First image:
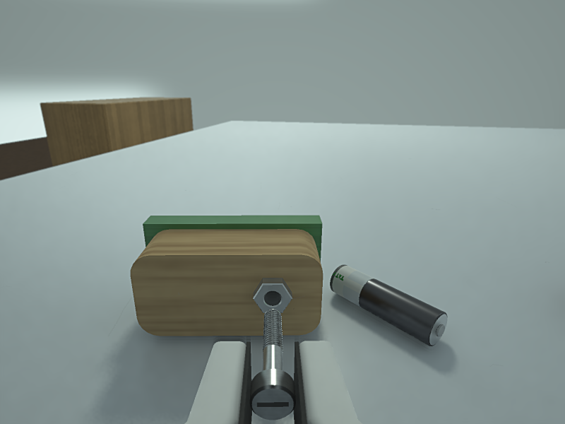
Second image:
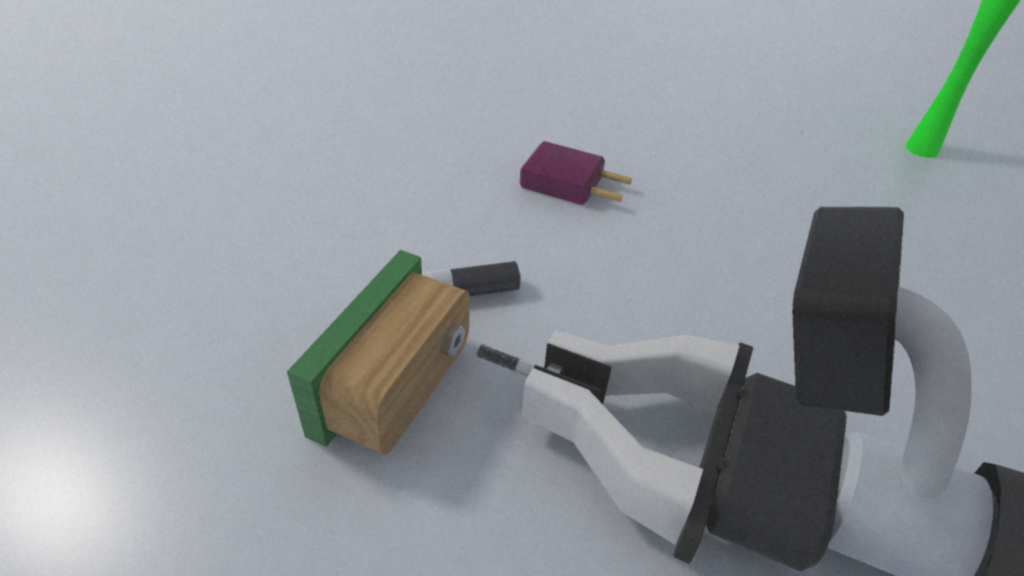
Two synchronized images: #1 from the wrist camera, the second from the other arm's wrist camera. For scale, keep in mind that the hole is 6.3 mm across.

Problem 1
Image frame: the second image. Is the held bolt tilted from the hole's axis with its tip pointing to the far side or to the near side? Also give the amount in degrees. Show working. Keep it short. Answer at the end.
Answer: If it were straight, the held bolt would be seen about 73° from end-on
It's seen about 73° from end-on
Its back end leans 73 - 73 = 0°
So: 0°
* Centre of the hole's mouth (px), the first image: (272, 299)
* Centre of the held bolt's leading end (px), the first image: (272, 315)
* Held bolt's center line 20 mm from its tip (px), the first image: (272, 358)
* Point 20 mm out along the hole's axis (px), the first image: (272, 335)
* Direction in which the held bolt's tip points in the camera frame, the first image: [-0.01, -0.34, 0.94]
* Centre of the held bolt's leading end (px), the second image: (479, 350)
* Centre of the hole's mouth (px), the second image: (457, 341)
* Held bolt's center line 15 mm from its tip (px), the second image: (512, 363)
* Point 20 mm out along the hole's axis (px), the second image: (501, 358)
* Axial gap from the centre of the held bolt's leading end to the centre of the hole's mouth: 9.9 mm
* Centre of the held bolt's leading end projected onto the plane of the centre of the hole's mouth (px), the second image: (457, 341)
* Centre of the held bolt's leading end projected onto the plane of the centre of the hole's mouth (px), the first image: (272, 299)
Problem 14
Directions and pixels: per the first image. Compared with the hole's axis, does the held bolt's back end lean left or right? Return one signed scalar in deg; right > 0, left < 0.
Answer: 0
